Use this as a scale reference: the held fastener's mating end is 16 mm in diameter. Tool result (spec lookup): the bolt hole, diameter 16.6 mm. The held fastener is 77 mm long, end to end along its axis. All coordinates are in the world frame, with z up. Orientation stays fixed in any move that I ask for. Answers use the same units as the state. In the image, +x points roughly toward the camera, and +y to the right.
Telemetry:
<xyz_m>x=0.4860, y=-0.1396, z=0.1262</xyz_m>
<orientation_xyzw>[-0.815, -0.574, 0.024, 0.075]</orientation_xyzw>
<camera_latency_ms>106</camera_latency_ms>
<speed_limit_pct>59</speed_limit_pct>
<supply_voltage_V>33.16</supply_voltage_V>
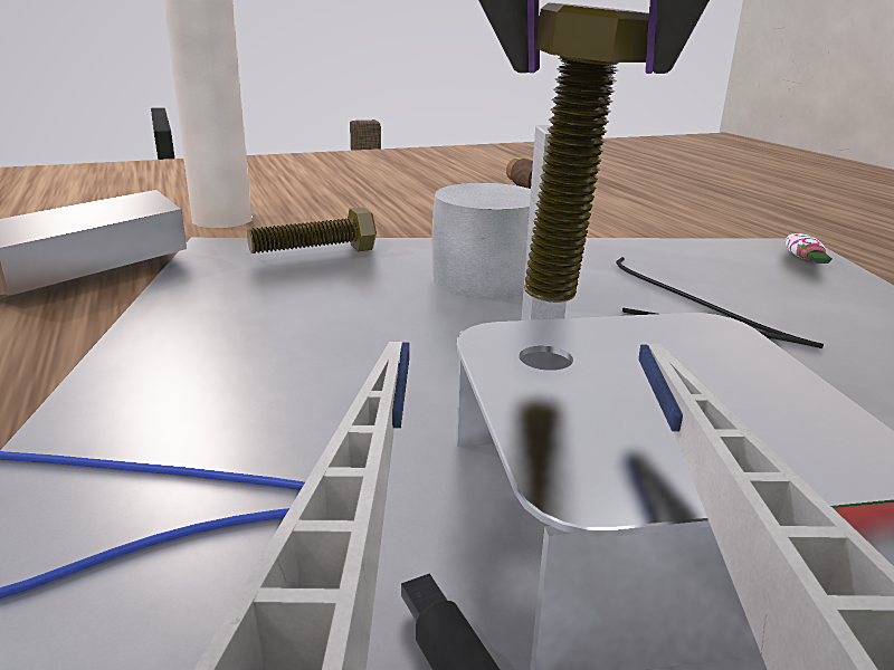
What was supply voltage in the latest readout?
33.16 V
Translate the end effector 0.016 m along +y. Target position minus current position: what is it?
x=0.0000, y=0.0160, z=0.0000
